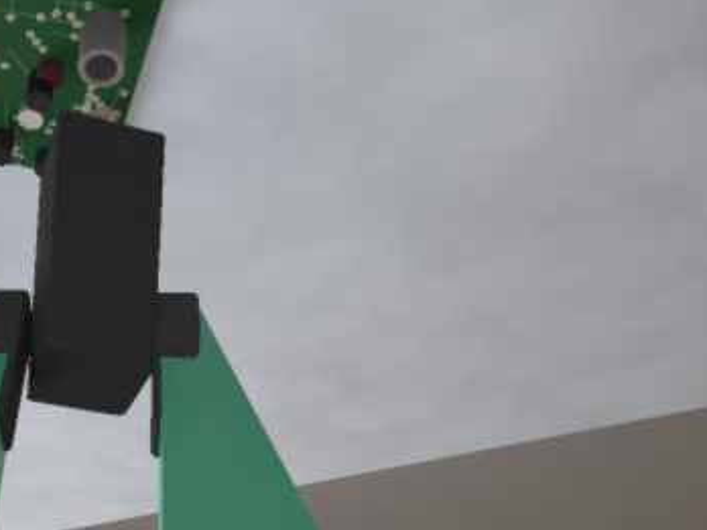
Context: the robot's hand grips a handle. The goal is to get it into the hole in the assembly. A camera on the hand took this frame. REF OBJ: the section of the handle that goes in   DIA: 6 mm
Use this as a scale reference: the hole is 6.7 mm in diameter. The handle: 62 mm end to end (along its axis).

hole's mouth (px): [102, 69]
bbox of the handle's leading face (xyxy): [88, 112, 116, 135]
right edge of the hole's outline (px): [117, 69]
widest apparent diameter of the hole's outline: 31 px
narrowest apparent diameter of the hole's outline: 26 px
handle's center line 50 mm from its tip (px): [91, 322]
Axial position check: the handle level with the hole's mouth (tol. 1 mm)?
no
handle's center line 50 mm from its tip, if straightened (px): [93, 332]
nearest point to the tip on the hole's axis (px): [100, 112]
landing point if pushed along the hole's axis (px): [103, 80]
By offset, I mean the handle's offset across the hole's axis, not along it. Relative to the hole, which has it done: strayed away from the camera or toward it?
away
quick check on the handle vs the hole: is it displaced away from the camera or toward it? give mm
away from the camera, 2.9 mm
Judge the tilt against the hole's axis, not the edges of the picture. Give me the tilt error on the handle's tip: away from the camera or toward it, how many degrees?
Away from the camera, 4°
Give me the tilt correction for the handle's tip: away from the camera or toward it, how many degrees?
Toward the camera, 4°
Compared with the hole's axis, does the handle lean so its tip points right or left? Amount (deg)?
right, 1 deg
